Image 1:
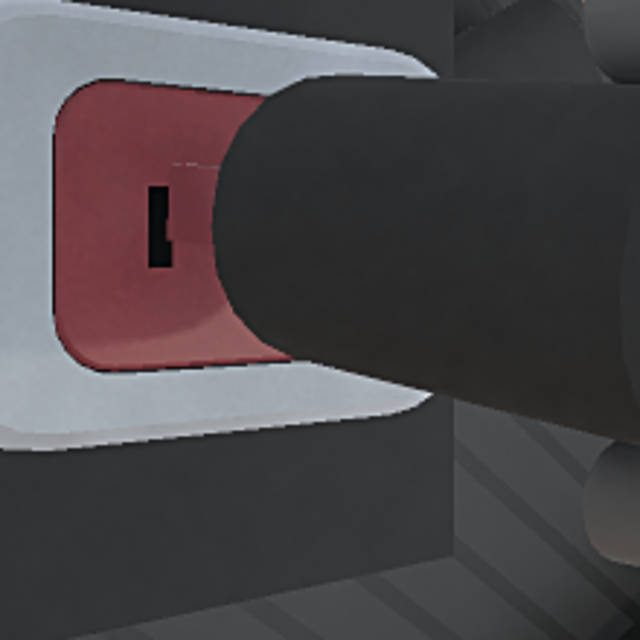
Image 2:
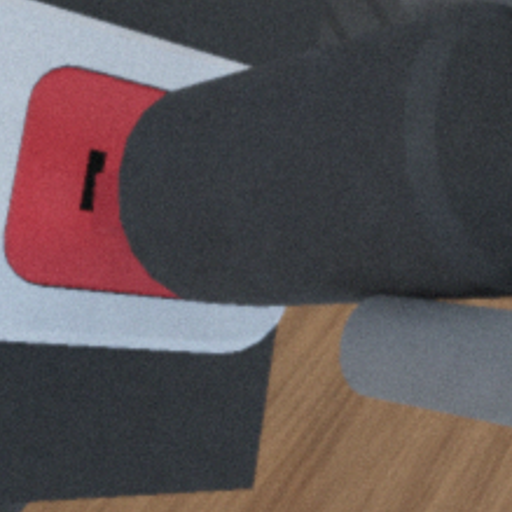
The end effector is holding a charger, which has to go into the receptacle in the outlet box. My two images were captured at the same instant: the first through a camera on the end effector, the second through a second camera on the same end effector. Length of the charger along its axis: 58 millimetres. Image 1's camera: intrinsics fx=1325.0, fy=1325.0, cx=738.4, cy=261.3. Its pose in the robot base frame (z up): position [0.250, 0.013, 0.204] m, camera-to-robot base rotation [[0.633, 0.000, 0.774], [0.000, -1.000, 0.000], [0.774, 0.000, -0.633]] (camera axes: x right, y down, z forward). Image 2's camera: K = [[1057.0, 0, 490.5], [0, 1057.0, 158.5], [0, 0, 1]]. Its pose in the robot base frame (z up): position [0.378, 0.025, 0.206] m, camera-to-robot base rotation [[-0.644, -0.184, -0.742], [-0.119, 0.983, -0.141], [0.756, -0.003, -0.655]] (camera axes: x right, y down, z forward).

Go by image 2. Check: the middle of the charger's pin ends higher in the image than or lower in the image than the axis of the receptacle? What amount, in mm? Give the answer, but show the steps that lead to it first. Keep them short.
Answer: Tip at (151, 210), receptacle at (143, 189)
Gap along the axis ≈ 2.2 mm
Pushed straight in, it lands at (140, 209)
Its miss has a component of 20.1 px toward the bottom of the picture
Scale that way ≈ 8.66 px/mm
Offset = 20.1 / 8.66 = 2.3 mm
Answer: 2.3 mm lower
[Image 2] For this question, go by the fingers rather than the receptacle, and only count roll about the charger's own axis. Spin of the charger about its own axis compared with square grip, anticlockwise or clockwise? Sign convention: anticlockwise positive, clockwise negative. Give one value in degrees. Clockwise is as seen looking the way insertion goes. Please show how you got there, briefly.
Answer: Across its tip, its midline runs from (148, 237) to (153, 183)
Square in the fingers, that would run from (148, 237) to (154, 183)
So it's rolled about 2° anticlockwise
Answer: 2
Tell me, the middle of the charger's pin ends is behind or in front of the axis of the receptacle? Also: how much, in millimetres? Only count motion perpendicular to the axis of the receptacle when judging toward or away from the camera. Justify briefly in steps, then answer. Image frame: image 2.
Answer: Image 2: tip at (151, 210), receptacle at (143, 189)
Image 1: tip at (243, 201), receptacle at (230, 228)
Let g be the gap along the axis, d the offset away from image 2's camera, and s the offset downward in image 2
s ≈ 2.3 mm
In image 2 it looks 0.9 mm out along the axis: 0.51 g + 0.86 d - 0.02 s = 0.9
In image 1 it looks 1.1 mm out along the axis: 0.5 g - 0.87 d - 0.06 s = 1.1
Solving: g = 2.2 mm, d = -0.2 mm
Answer: 0.2 mm in front
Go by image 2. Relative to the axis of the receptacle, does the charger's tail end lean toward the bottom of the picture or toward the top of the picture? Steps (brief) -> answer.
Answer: Tip at (151, 210)
50 mm back along its center line: (468, 161)
If it were straight, that would be at (478, 228)
The difference has a component of 66.3 px toward the top of the picture
At about 12.05 px/mm, that's 66.3 / 12.05 = 5.5 mm
Its tail end leans asin(5.5 / 50) = 6° that way, so its tip points toward the bottom of the picture
Answer: up
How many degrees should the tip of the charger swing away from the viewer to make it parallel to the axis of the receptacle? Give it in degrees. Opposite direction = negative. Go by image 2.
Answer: -1
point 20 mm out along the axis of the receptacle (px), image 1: (365, 224)
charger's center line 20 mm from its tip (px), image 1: (389, 221)
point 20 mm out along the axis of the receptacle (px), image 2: (248, 193)
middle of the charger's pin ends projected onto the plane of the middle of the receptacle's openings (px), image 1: (230, 202)
